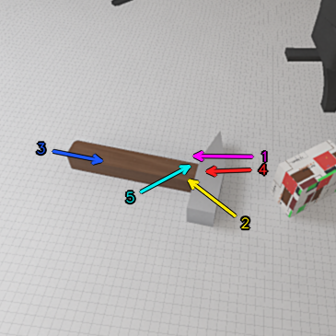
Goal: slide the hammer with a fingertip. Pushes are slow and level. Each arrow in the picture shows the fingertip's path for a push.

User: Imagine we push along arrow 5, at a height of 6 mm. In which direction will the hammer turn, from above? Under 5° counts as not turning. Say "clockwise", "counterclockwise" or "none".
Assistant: clockwise
